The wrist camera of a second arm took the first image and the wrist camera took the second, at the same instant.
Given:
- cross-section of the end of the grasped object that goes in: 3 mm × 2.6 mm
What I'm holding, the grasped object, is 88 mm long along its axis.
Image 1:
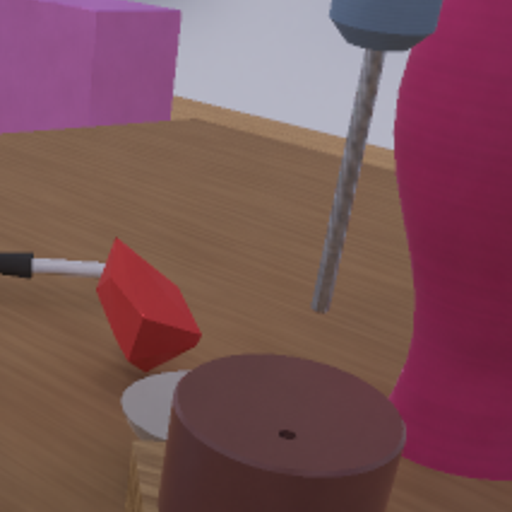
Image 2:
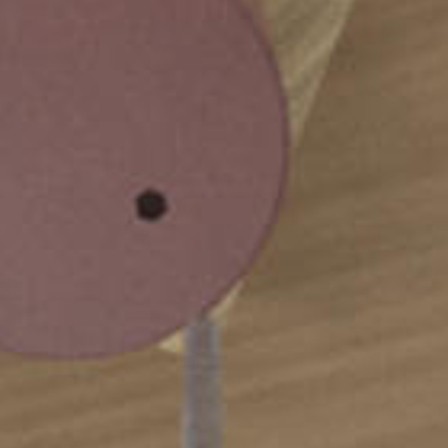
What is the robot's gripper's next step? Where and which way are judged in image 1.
Turn the grasped object 20° clockwise, as seen from its back end. Move the grasped object 1 mm left and 5 mm to the far side. Then slide it straight in.
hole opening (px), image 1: x=287, y=434
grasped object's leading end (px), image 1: x=319, y=310
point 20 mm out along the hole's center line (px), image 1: x=308, y=335
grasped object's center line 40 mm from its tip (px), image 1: x=374, y=55
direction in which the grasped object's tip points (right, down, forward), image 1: [-0.09, 0.84, 0.53]
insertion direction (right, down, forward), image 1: [-0.08, 0.83, 0.55]
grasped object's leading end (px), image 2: x=202, y=328
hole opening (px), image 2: x=150, y=205
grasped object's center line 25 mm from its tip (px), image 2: x=202, y=444
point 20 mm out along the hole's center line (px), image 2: x=151, y=275
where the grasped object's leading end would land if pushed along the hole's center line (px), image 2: x=195, y=228
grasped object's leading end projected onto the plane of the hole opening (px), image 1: x=289, y=449
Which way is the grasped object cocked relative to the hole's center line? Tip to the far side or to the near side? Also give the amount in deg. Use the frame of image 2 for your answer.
far side, 1°
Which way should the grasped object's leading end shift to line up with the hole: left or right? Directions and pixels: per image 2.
left
